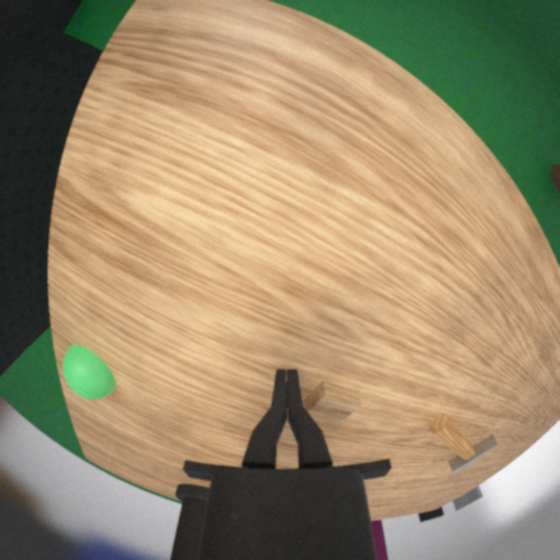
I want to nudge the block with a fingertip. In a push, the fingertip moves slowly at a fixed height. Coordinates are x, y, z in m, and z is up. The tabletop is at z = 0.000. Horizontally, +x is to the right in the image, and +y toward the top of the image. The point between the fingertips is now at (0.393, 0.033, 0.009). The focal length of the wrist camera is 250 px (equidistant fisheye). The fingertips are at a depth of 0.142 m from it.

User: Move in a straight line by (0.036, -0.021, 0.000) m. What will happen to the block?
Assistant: It slides, and turns clockwise by about 40° (seen from above).

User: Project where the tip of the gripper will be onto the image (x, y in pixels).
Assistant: (340, 397)

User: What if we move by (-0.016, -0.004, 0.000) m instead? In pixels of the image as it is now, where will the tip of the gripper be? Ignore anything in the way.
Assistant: (259, 381)
